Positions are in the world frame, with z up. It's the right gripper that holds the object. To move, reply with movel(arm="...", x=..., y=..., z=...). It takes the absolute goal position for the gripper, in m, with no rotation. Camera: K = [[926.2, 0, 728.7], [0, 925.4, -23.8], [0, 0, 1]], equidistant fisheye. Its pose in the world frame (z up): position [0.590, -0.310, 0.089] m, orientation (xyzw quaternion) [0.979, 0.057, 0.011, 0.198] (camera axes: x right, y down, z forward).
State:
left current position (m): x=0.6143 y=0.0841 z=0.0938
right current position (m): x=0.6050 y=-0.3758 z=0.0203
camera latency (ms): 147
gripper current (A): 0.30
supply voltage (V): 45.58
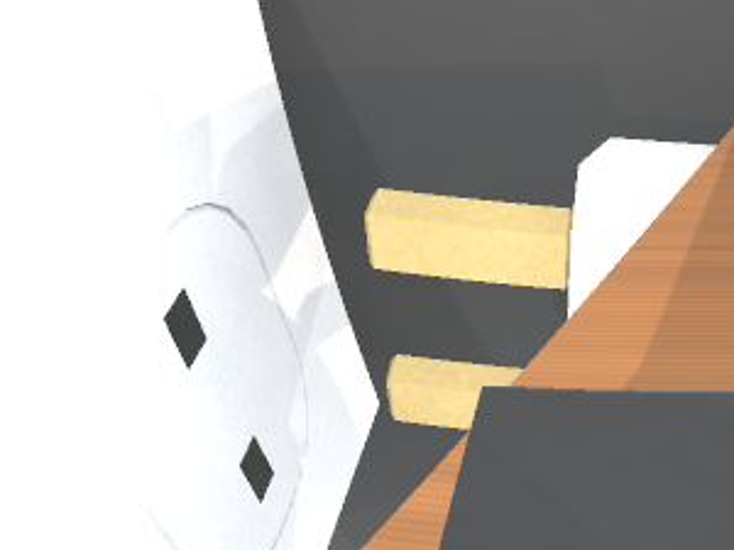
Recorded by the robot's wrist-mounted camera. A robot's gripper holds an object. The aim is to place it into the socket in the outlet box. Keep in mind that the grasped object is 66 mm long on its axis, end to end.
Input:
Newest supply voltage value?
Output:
45.58 V
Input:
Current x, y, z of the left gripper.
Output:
x=0.6143 y=0.0841 z=0.0938
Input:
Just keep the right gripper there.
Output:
movel(arm="right", x=0.6050, y=-0.3758, z=0.0203)
